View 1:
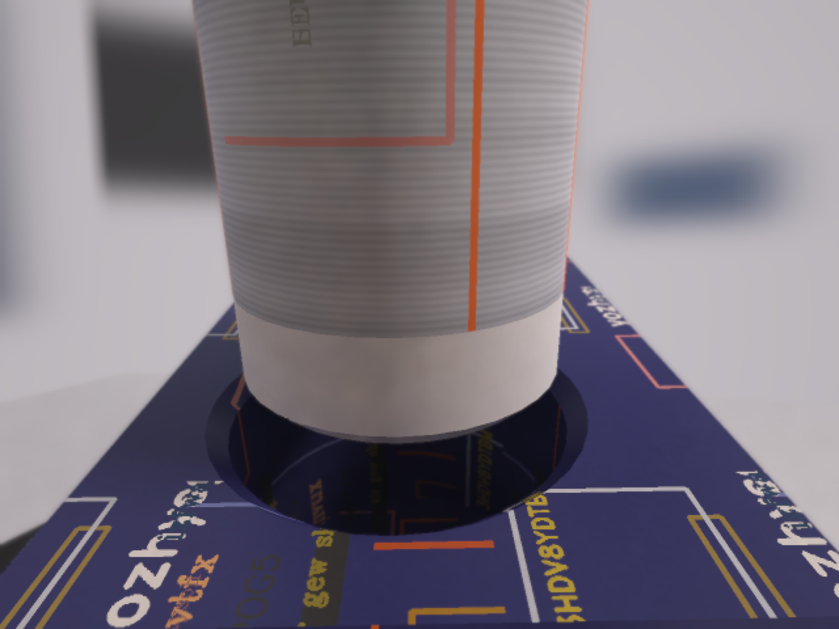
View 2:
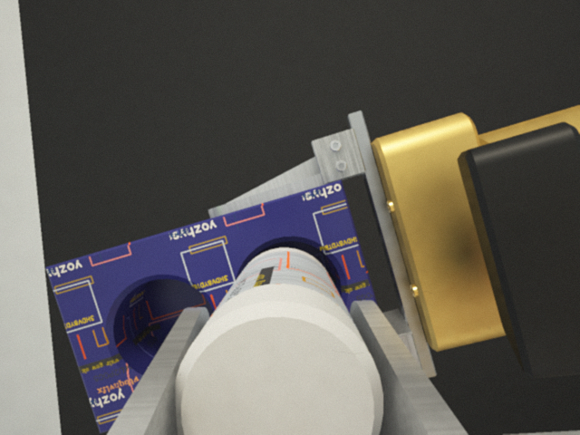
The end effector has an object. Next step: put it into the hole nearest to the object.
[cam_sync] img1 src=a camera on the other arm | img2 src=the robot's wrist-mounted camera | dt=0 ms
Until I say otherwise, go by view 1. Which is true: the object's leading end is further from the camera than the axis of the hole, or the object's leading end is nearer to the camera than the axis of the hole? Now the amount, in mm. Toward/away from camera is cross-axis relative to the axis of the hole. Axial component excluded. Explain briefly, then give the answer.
View 1: leading end at x=402, y=367, hole at x=398, y=397
View 2: leading end at x=284, y=295, hole at x=291, y=293
Let g be the gap along the axis, d the offset away from view 1's camera, and s the offset to the right in view 1
s ≈ 0.6 mm
In view 1 it looks 3.4 mm out along the axis: 0.86 g + 0.52 d = 3.4
In view 2 it looks -2.4 mm across the axis (right is positive): -0.99 d - 0.17 s = -2.4
Solving: g = 2.5 mm, d = 2.3 mm
=> 2.3 mm further

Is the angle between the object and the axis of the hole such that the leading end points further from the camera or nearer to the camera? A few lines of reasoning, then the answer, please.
If it were straight, the object would be seen about 62° from end-on
It's seen about 64° from end-on
Its rear end leans 64 - 62 = 2° further from the camera, so its leading end points nearer to the camera
=> Nearer
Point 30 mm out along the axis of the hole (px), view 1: x=388, y=122
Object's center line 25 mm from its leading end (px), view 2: x=283, y=316
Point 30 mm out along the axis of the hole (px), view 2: x=295, y=317
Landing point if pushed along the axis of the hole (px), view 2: x=284, y=293
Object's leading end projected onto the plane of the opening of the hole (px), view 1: x=402, y=387
